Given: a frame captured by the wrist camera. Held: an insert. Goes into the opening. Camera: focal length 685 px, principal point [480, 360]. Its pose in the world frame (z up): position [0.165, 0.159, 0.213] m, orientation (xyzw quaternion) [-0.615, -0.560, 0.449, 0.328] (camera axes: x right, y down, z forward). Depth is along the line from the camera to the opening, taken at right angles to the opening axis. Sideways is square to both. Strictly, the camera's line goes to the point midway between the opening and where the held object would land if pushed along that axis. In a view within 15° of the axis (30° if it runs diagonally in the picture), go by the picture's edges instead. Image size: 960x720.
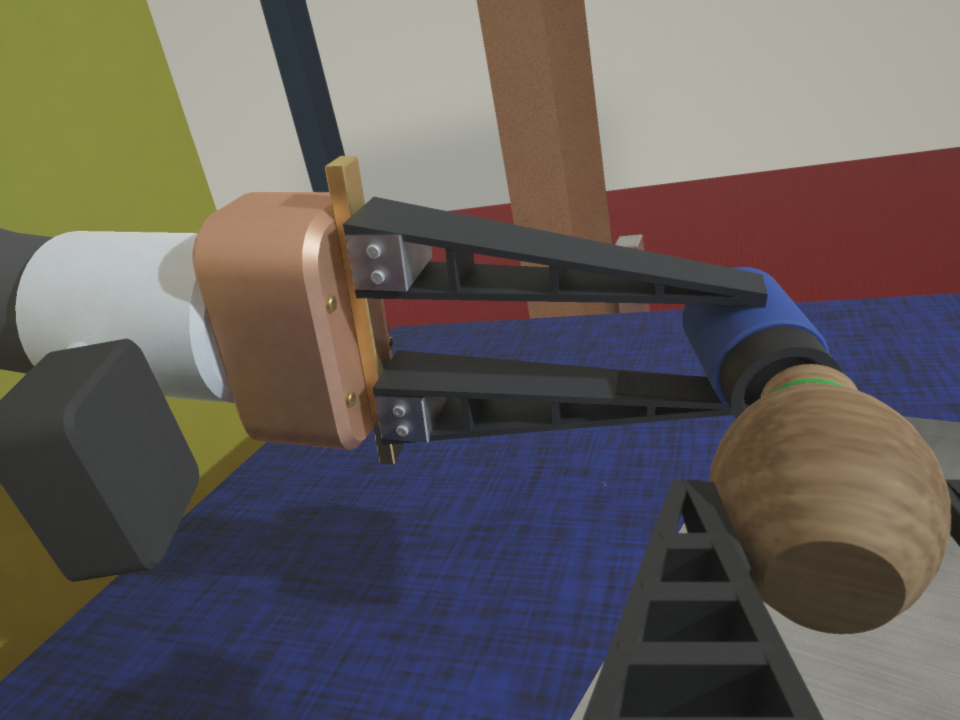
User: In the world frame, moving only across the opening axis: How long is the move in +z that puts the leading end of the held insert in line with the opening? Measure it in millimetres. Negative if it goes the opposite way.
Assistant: -21.5

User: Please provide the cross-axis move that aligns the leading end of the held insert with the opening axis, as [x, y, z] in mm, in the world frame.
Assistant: [-3.4, 8.2, -21.5]

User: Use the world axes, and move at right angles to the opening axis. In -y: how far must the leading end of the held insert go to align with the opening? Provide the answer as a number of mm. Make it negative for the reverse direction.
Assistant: -8.2

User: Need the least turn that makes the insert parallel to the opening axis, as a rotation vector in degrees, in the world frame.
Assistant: [3, 4, 18]

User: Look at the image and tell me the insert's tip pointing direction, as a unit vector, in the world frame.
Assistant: [-0.95, 0.31, 0.07]

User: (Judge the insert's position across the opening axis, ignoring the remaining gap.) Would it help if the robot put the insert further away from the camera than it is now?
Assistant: Yes

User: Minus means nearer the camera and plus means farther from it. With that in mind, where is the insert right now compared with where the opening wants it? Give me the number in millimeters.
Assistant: -23.1 mm

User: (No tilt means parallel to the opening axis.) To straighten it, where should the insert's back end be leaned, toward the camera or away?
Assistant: It should be leaned away from the camera.

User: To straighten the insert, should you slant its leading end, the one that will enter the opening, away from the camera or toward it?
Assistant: toward
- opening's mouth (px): [786, 393]
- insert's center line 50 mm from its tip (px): [831, 586]
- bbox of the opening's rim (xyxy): [745, 359, 828, 425]
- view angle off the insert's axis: 32°
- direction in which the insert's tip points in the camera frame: [0.32, -0.49, 0.81]
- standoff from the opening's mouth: 31.5 mm
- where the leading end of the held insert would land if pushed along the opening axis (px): [755, 326]
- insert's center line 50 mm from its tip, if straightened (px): [952, 606]
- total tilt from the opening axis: 19°
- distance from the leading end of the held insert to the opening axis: 23.3 mm
